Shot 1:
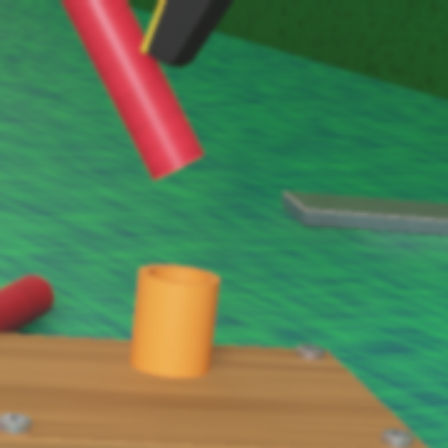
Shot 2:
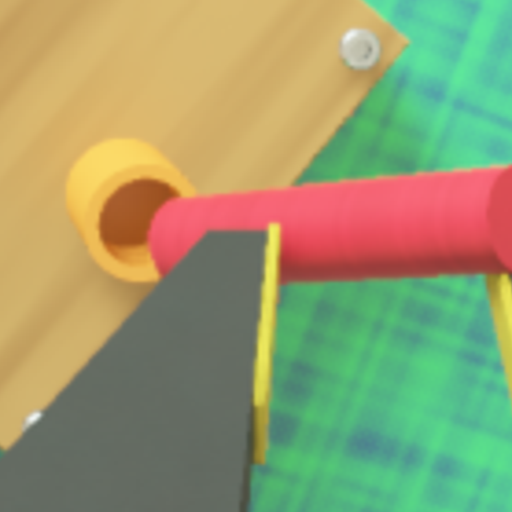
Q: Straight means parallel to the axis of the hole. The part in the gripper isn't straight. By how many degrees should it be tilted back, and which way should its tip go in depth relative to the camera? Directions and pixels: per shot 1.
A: 9°, tip away from the camera
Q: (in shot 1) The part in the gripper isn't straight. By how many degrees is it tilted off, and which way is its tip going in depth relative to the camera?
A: 9°, tip toward the camera
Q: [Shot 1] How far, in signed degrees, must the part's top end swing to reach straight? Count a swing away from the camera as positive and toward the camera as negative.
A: -9°
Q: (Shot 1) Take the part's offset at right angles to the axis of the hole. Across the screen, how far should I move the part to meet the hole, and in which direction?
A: 2 mm to the right
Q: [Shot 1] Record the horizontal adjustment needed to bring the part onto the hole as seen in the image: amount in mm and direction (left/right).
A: 2 mm right
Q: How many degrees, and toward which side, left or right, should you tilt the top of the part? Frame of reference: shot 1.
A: 33 degrees, right
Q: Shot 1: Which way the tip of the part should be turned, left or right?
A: It should be turned to the left.
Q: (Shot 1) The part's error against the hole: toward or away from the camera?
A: Toward
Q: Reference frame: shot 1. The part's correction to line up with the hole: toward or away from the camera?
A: Away
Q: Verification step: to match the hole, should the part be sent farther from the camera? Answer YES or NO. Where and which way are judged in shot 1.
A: YES
